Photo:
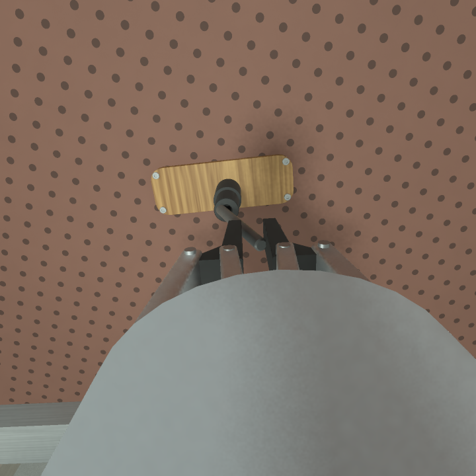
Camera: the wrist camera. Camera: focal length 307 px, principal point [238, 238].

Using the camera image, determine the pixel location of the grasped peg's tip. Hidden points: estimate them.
[220, 209]
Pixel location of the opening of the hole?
[226, 210]
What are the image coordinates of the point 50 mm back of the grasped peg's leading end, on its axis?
[248, 234]
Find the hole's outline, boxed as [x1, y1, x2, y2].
[221, 205, 231, 215]
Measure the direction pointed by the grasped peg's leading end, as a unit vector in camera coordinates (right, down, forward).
[-0.35, -0.34, 0.87]
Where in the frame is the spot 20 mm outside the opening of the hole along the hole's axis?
[225, 219]
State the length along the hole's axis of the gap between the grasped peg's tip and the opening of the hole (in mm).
5.4 mm
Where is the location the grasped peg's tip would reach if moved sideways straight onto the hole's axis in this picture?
[226, 212]
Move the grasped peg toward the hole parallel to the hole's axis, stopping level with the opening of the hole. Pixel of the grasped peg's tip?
[220, 207]
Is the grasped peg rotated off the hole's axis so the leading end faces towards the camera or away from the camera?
Away
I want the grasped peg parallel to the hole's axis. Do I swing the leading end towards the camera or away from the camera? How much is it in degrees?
Towards, 4°
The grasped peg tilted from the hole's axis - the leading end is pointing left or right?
Left
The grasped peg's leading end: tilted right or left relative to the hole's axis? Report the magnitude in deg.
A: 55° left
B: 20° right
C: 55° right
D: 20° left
D
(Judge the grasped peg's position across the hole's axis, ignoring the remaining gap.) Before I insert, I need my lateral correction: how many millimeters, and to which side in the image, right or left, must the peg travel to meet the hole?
4.0 mm, right
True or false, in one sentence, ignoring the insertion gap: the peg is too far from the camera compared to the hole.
False, it is not too far from the camera.
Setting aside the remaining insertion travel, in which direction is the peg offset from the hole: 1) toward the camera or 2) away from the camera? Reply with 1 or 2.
1
